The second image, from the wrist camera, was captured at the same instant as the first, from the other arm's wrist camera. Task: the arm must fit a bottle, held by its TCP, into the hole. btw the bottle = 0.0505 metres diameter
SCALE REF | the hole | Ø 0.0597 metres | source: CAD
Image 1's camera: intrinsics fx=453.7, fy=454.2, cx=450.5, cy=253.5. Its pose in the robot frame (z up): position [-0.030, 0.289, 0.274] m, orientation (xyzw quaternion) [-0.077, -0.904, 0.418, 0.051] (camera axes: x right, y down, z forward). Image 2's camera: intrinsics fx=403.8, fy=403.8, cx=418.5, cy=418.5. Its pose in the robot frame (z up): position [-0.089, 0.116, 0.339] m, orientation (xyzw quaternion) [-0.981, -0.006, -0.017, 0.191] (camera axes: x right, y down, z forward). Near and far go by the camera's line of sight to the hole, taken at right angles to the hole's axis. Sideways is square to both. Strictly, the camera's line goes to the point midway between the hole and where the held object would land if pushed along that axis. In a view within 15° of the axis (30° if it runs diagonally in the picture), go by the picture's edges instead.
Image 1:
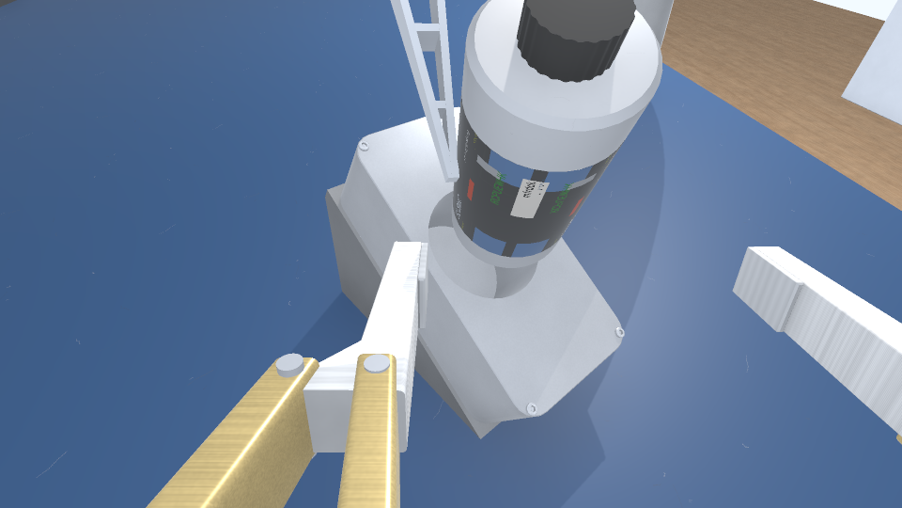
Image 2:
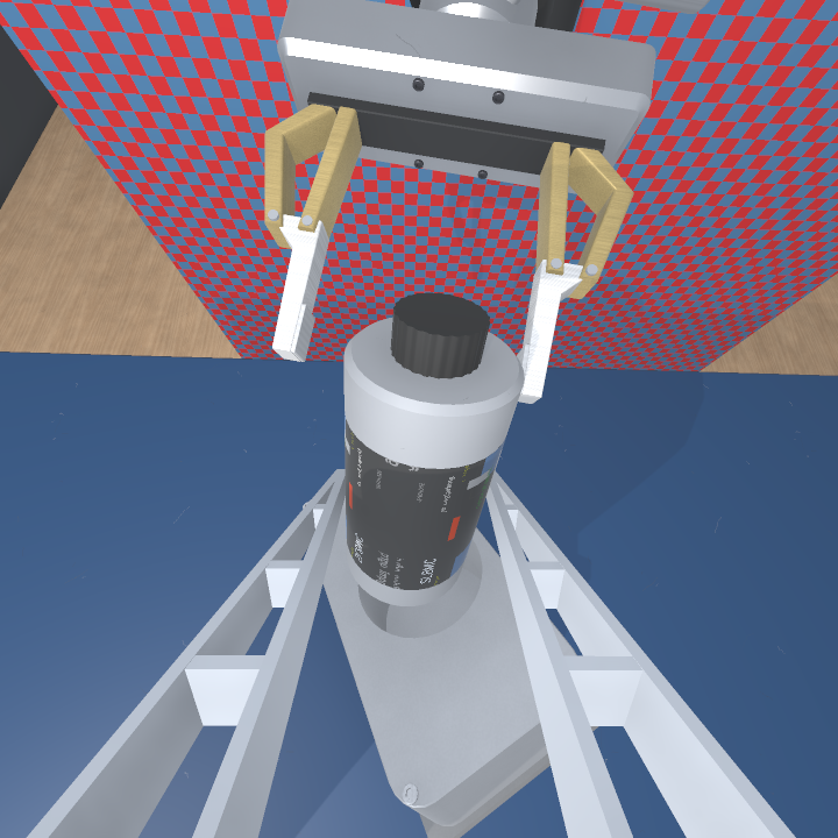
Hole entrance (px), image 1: [485, 240]
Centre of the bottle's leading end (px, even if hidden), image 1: [506, 217]
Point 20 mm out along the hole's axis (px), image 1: [504, 222]
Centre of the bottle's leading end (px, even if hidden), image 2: [405, 550]
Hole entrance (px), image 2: [418, 570]
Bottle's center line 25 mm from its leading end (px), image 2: [410, 515]
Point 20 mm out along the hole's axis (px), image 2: [408, 547]
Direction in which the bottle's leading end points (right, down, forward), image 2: [-0.11, 0.76, 0.64]
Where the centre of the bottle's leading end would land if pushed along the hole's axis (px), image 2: [416, 575]
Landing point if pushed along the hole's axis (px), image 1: [486, 236]

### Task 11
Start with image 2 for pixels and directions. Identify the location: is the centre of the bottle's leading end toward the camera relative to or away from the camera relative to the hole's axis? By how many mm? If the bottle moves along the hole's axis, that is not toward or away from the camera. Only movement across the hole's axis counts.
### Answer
1.6 mm toward

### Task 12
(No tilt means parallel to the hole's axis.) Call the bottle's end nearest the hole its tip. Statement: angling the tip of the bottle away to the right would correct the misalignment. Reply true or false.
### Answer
true

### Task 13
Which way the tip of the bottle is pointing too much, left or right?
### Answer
It points too much to the left.

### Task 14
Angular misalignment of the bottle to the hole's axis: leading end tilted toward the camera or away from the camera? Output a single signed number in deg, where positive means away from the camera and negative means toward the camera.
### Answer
8

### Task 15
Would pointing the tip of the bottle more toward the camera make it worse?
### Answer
No
